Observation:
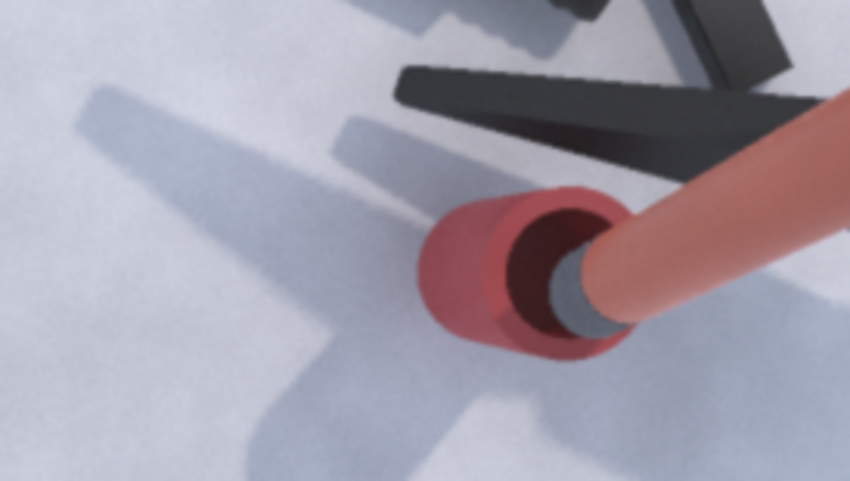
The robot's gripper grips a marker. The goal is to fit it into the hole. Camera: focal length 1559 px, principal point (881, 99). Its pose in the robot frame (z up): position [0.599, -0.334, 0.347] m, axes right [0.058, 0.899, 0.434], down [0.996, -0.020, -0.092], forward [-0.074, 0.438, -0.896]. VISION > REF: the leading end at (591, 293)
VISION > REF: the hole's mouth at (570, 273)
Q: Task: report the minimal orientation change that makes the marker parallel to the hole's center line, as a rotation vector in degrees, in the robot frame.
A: [7, 12, 0]
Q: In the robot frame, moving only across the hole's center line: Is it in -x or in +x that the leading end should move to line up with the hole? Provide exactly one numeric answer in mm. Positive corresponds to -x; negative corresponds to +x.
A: 3
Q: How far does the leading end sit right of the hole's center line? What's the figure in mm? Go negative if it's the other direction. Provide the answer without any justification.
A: 2
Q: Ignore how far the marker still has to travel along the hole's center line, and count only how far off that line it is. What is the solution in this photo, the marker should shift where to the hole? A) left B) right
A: A
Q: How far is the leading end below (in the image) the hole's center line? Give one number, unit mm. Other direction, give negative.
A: 3
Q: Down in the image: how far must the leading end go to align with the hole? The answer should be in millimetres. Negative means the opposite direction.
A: -3
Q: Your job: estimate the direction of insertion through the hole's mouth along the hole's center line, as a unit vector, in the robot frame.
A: [0.00, 0.00, -1.00]
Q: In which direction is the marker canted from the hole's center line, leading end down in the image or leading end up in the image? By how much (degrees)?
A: Down, 12°
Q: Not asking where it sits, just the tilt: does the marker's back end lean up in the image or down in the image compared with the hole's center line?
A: Up
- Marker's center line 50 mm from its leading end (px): (729, 222)
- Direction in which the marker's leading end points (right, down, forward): [-0.52, 0.29, 0.80]
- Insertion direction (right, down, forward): [-0.43, 0.09, 0.90]
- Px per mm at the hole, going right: 6.1
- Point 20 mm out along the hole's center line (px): (604, 274)
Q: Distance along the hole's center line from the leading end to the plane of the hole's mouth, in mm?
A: Hard to tell when looking along the axis: probably 0 to 22 mm. A side view would settle it.
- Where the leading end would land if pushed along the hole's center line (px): (584, 293)
